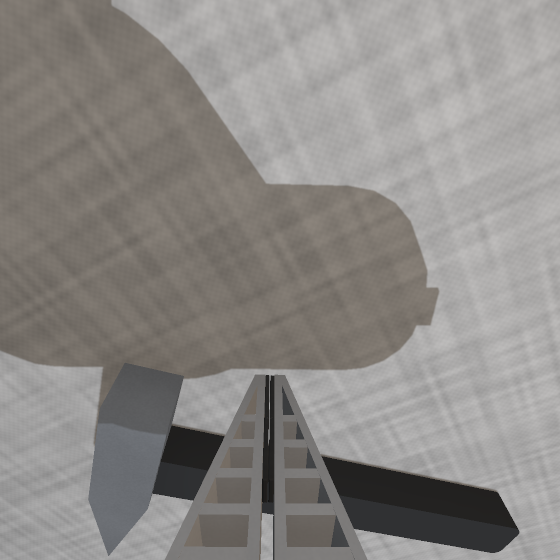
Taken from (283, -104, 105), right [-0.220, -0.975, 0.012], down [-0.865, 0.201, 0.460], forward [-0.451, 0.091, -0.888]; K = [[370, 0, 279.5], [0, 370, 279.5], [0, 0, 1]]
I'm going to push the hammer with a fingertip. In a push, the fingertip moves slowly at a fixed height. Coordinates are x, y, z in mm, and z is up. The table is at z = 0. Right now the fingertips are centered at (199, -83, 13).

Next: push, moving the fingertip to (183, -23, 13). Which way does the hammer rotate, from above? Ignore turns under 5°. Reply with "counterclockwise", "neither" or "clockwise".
counterclockwise

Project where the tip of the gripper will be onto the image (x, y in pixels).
(120, 447)

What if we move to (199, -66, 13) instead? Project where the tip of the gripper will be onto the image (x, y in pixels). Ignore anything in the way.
(220, 394)
